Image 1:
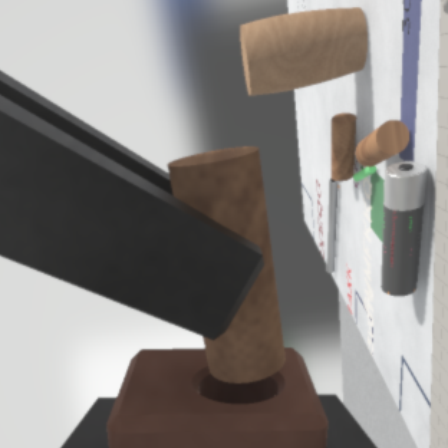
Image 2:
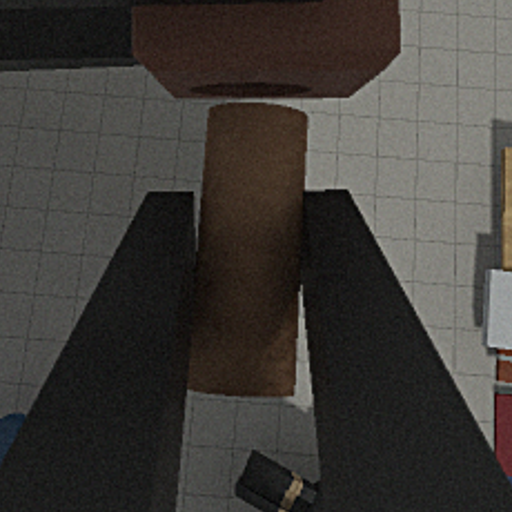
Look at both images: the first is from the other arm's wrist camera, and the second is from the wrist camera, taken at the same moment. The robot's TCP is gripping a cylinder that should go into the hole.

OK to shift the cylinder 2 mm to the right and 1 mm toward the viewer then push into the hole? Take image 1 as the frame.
Not yet. That move goes the wrong way. Tilt the cylinder's back end 9° to the right and 5° away from the viewer, pivoting on its tip. Move the cylinder 2 mm to the left and 1 mm toward the viewer. Then guide it straight in.
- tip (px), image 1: (247, 361)
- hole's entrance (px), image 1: (238, 380)
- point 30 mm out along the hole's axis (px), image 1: (239, 238)
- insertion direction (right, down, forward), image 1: [0.00, 0.93, 0.37]
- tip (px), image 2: (258, 115)
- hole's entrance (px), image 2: (251, 90)
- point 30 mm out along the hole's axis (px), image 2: (252, 283)
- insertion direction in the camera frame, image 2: [-0.01, -0.99, 0.11]
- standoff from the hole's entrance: 4 mm
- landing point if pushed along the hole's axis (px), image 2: (258, 91)
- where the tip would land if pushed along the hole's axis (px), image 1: (246, 378)

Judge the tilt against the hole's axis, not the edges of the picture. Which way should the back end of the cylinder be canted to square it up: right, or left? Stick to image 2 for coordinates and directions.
It should be canted right.

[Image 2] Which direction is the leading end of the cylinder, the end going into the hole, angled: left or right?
right
